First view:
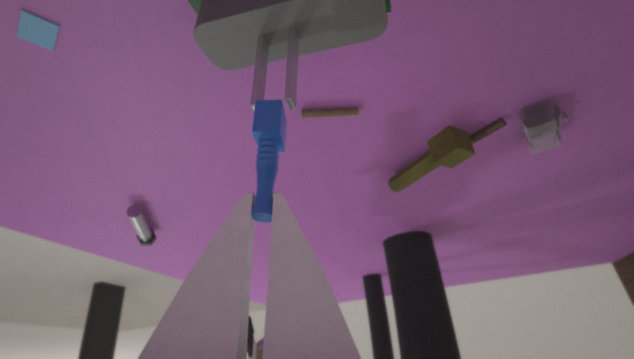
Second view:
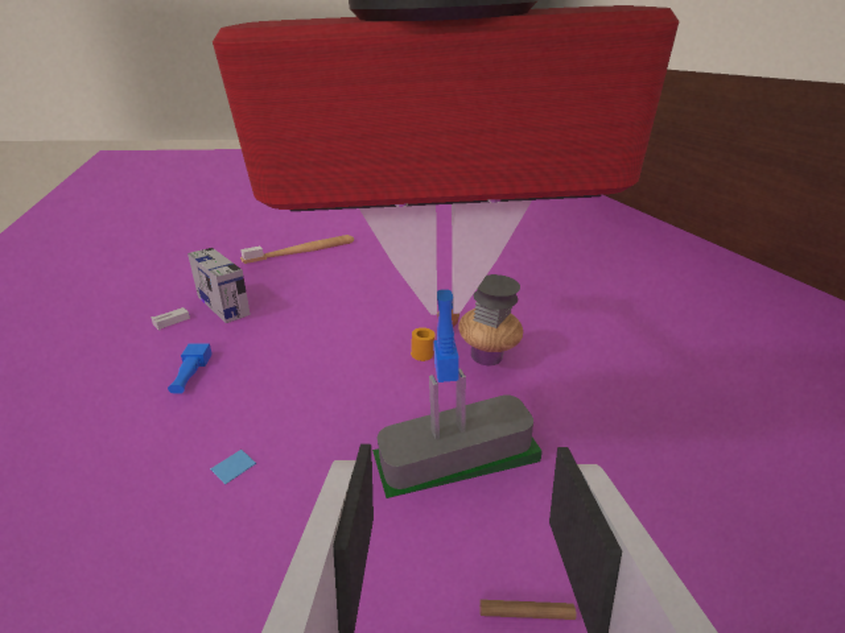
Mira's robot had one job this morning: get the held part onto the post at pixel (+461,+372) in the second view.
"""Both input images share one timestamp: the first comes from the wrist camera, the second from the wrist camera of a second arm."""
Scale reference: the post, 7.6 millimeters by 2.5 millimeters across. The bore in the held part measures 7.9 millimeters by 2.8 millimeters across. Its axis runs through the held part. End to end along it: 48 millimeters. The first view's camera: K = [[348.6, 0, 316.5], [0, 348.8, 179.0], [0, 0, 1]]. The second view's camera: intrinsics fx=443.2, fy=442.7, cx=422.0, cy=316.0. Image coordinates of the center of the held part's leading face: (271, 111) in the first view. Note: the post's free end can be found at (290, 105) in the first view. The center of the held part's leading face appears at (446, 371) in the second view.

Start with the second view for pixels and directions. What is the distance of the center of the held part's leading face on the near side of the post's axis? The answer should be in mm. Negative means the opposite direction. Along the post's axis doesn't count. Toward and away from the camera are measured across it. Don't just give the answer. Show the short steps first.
The second view: leading end at (446, 371), post at (461, 372)
The first view: leading end at (271, 111), post at (290, 105)
Let g be the gap along the axis, d the offset away from the second view's camera, and s the offset to the right in the second view
s ≈ -7.7 mm
In the second view it looks 0.1 mm out along the axis: 0.76 g + 0.65 d + 0.01 s = 0.1
In the first view it looks 3.2 mm out along the axis: 0.78 g - 0.63 d - 0.01 s = 3.2
Solving: g = 2.2 mm, d = -2.3 mm
Final answer: 2.3

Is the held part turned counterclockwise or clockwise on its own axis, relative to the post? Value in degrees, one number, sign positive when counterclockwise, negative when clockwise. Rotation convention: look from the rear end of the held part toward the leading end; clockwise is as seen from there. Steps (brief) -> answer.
Across its leading end, its midline runs from (436, 372) to (456, 370)
Matched to the post, that would run from (436, 374) to (456, 369)
So it's rolled about 12° clockwise
Final answer: -12

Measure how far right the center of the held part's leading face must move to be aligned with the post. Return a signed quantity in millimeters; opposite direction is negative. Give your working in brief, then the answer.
Leading end at (446, 371), post at (461, 372)
Gap along the axis ≈ 2.2 mm
Pushed straight on, it lands at (446, 374)
Its miss has a component of 14.4 px left
Scale that way ≈ 1.87 px/mm
Offset = 14.4 / 1.87 = 7.7 mm
Final answer: 7.7
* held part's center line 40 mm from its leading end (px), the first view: (264, 197)
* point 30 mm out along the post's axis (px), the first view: (287, 166)
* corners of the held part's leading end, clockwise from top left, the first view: (255, 99), (281, 99), (287, 122), (262, 122)
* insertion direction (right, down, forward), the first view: [0.01, -0.89, 0.45]
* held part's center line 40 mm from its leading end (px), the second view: (444, 309)
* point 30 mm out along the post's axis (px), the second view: (461, 326)
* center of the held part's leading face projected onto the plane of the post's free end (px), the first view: (272, 107)
